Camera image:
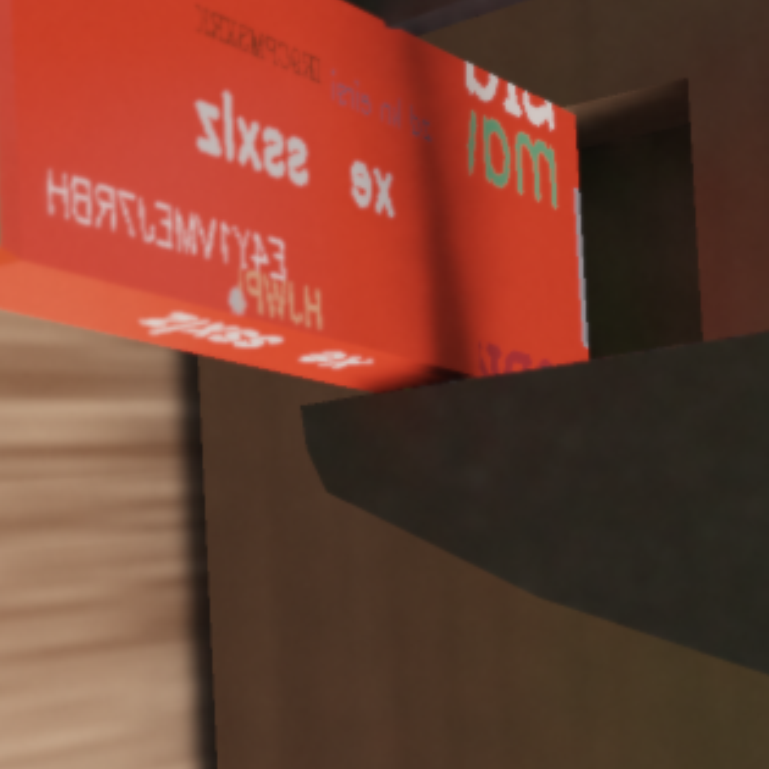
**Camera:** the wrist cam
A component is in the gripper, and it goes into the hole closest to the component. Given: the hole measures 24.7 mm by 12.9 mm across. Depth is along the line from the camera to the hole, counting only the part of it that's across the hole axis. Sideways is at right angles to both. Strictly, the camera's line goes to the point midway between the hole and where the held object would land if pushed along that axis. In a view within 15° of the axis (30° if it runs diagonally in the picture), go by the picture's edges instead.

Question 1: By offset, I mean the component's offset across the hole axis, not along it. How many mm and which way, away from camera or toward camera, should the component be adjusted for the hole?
1 mm toward the camera.
